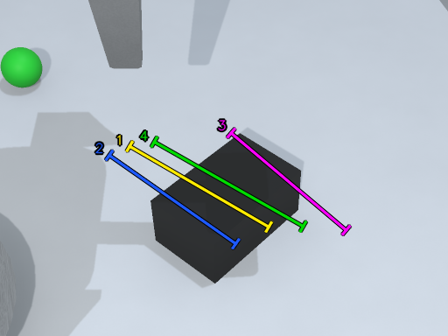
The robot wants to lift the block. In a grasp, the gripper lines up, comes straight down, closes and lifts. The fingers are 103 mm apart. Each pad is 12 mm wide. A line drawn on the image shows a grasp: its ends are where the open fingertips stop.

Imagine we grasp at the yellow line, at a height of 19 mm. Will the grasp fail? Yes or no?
No
